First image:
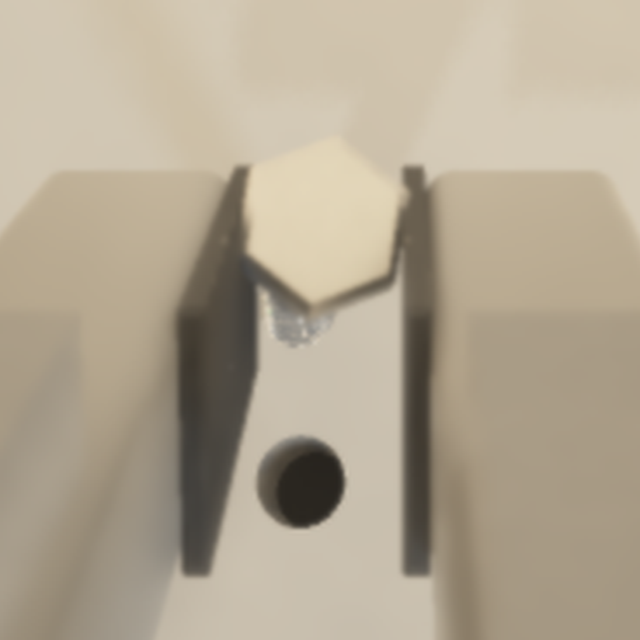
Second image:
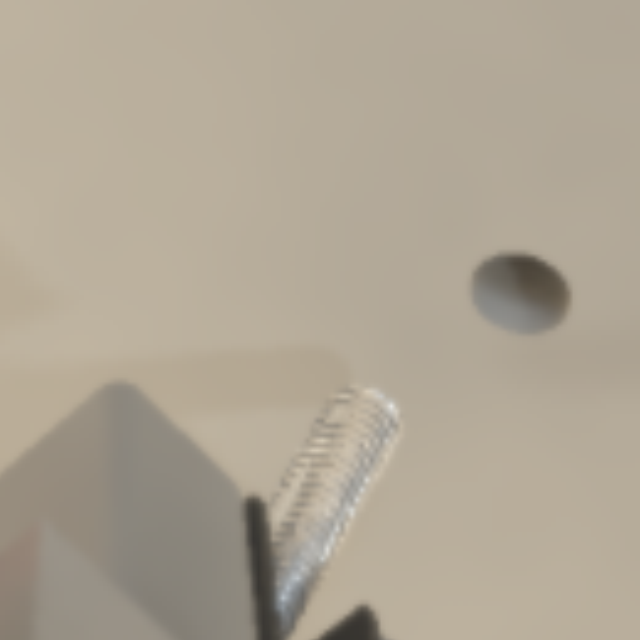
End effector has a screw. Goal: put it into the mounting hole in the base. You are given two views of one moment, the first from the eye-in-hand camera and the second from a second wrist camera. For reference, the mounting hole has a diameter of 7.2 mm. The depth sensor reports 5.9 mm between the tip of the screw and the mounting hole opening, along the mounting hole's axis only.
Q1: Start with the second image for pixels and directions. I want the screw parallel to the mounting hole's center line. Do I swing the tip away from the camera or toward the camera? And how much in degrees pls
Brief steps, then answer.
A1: Tip at (365, 416)
10 mm back along its center line: (317, 500)
If it were straight, that would be at (326, 511)
The difference has a component of 5.9 px toward the camera
At about 9.71 px/mm, that's 5.9 / 9.71 = 0.6 mm
Its tail end leans asin(0.6 / 10) = 3° that way, so its tip points away from the camera
Final answer: 3° toward

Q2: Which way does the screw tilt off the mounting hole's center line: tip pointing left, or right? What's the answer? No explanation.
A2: Right

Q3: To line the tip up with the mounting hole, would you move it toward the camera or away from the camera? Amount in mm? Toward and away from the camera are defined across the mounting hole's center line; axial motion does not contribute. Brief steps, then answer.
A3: Tip at (365, 416), mounting hole at (519, 294)
Gap along the axis ≈ 5.9 mm
Pushed straight in, it lands at (387, 364)
Its miss has a component of 112.8 px away from the camera
Scale that way ≈ 10.41 px/mm
Offset = 112.8 / 10.41 = 10.8 mm
Final answer: 10.8 mm toward

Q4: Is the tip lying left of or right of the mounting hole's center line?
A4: Left
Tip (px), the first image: (297, 309)
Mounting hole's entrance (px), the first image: (300, 481)
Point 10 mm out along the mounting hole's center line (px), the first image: (292, 476)
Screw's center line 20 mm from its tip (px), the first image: (309, 269)
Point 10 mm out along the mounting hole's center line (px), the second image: (485, 387)
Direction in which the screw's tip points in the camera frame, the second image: [0.41, -0.65, 0.64]
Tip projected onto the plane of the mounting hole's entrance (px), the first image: (301, 319)
